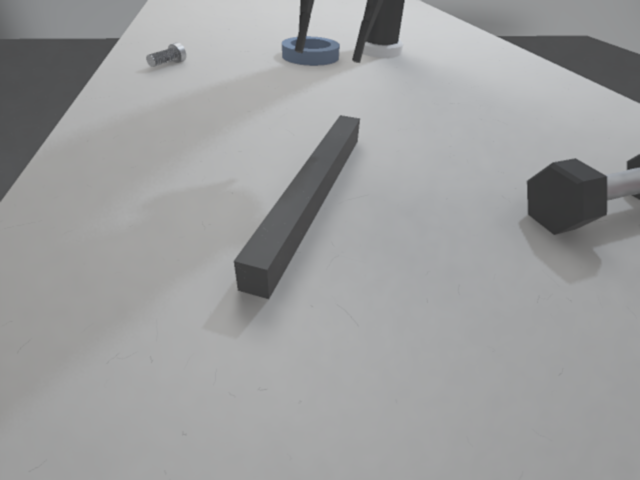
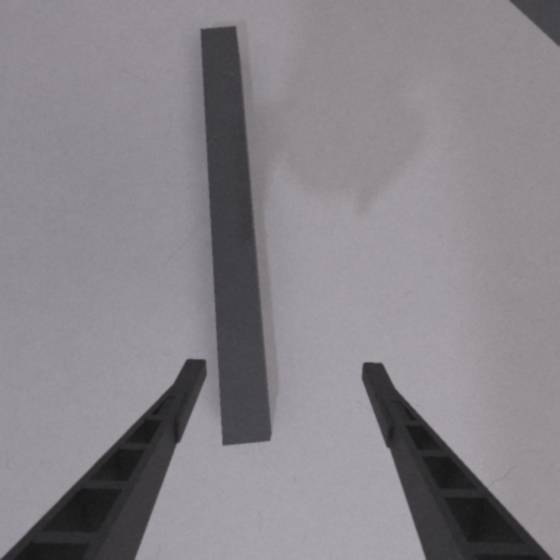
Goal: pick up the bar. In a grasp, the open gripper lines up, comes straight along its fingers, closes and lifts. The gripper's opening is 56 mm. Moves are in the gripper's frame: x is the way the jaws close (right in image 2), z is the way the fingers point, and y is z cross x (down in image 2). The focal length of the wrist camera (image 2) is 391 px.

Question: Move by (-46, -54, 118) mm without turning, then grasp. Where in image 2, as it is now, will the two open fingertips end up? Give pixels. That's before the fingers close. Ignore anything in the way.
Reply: (167, 196) and (258, 197)

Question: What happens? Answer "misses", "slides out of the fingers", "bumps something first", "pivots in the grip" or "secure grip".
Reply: secure grip

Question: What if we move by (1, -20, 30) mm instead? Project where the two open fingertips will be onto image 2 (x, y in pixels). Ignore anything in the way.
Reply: (221, 291) and (354, 293)

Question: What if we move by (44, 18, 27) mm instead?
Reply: (320, 376) and (448, 379)
